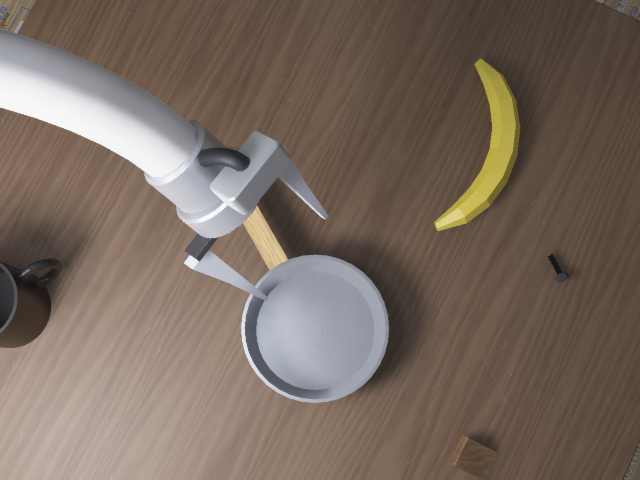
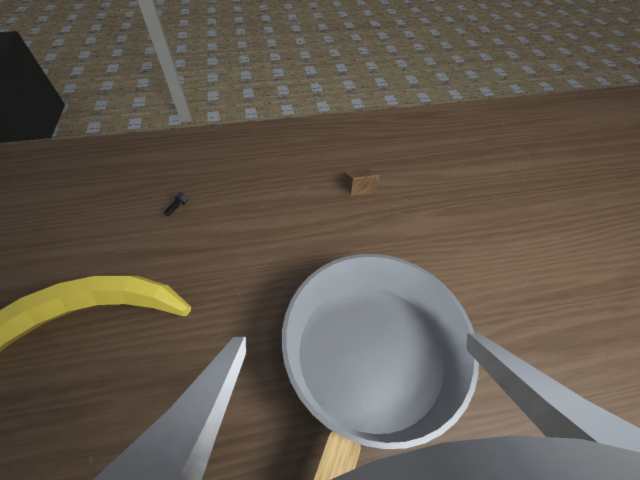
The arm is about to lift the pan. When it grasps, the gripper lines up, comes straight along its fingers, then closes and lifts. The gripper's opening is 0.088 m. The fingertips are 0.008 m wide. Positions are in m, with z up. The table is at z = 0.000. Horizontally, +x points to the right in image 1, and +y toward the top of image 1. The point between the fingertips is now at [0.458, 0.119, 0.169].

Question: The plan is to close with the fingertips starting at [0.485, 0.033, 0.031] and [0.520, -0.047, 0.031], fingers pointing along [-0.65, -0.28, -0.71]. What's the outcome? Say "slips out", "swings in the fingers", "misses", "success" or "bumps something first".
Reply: swings in the fingers
